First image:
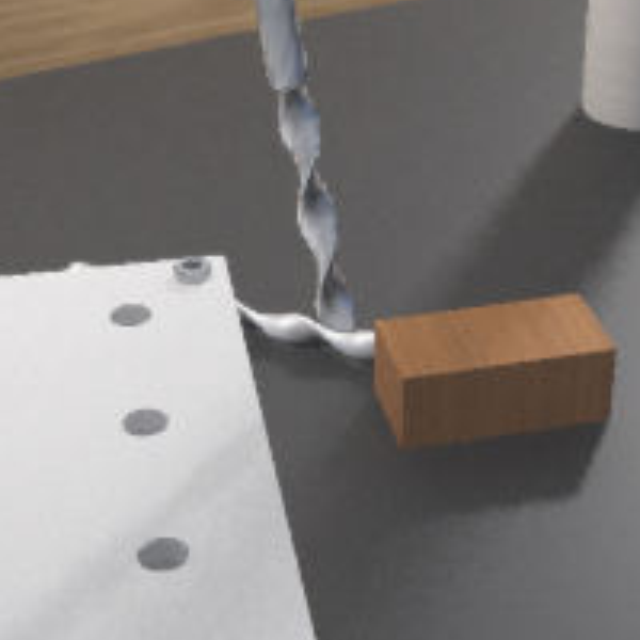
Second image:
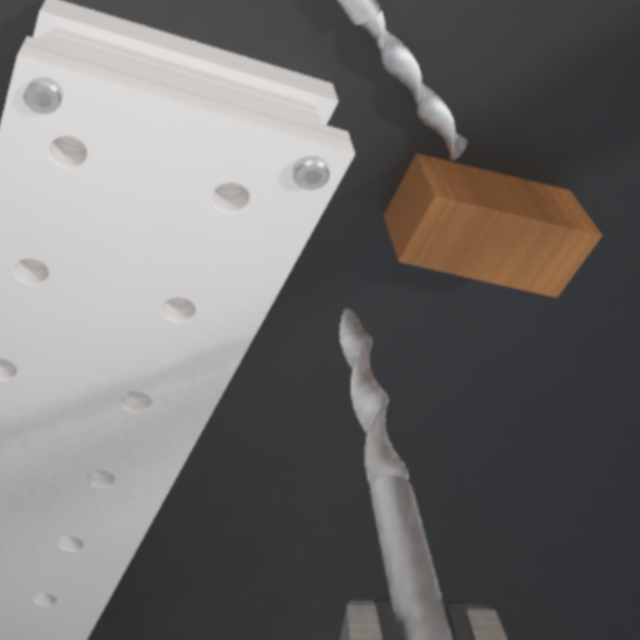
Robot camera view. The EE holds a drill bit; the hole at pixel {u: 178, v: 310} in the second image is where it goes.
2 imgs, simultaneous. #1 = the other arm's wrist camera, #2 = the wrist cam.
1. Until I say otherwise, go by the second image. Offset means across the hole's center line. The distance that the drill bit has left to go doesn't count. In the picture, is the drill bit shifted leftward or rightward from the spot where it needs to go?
It's shifted rightward.
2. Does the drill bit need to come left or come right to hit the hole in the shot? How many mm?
Left, 31.9 mm
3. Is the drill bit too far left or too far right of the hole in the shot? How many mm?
Right, 31.9 mm
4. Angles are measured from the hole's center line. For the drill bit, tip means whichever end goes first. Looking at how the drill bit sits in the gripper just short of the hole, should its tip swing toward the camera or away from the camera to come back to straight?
Its tip should swing 14° toward the camera.
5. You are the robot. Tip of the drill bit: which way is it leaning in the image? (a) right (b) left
a
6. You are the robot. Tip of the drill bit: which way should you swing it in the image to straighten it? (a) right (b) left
b
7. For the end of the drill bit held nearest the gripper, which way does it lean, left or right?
left
